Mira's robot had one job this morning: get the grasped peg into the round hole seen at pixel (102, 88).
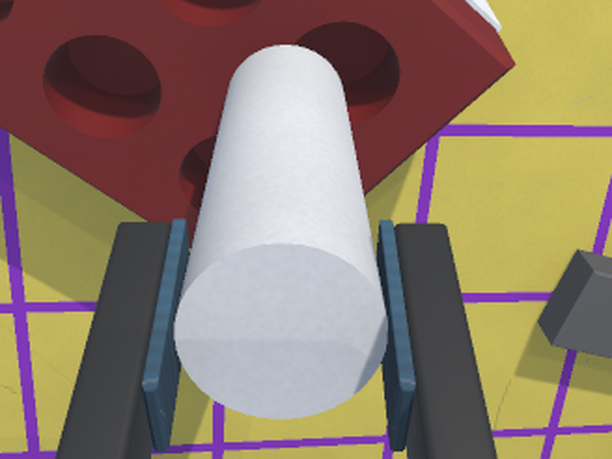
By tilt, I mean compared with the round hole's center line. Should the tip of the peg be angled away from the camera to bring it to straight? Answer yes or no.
no

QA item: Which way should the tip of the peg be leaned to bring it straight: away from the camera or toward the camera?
The tip should be leaned 8° toward the camera.

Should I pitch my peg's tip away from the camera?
No.

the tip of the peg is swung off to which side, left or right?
right

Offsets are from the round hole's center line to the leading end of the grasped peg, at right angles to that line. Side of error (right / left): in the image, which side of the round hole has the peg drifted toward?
Right
